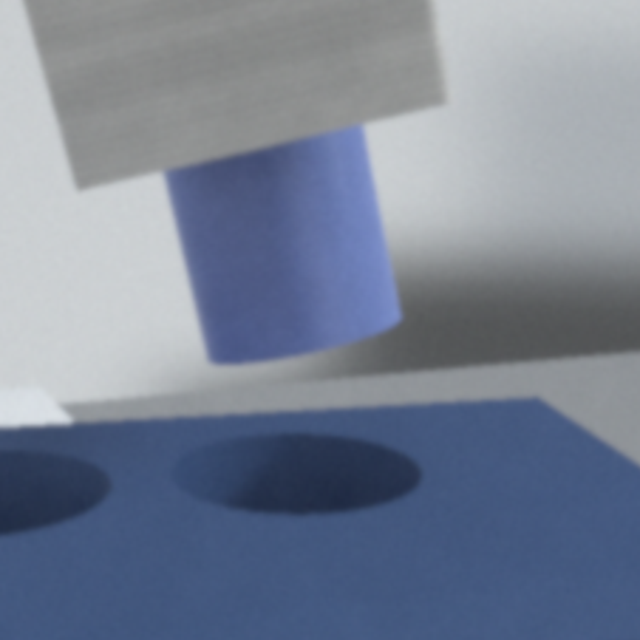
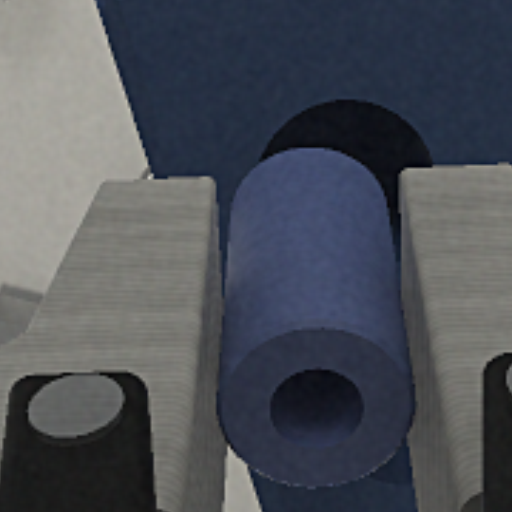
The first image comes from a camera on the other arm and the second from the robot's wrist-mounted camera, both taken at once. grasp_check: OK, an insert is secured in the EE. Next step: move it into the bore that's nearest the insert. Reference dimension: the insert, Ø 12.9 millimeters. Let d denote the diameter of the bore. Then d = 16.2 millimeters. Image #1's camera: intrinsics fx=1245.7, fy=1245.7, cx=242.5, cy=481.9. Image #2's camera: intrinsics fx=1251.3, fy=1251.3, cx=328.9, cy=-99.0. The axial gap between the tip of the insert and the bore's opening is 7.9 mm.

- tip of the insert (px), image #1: (303, 337)
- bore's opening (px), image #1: (295, 470)
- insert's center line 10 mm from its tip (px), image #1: (270, 184)
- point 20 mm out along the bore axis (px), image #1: (298, 151)
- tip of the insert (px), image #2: (309, 218)
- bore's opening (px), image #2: (345, 190)
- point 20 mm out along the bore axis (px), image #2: (370, 272)
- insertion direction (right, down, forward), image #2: [-0.08, -0.07, 0.99]
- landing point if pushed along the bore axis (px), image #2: (303, 189)
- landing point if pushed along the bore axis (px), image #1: (302, 452)
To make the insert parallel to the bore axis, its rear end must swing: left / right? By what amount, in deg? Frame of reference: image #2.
right, 5°
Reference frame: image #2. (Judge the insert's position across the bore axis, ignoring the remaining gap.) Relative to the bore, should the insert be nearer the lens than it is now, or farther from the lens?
Farther
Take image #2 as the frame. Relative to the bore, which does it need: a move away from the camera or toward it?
away
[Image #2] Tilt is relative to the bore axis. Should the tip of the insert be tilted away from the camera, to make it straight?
Yes
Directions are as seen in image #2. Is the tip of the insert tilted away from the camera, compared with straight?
No
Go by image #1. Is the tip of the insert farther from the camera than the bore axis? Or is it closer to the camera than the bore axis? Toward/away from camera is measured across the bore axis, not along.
farther
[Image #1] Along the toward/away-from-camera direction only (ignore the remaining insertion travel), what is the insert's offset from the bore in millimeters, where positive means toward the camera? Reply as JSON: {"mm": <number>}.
{"mm": -3.7}
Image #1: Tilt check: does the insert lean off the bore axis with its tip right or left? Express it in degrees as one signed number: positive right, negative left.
13
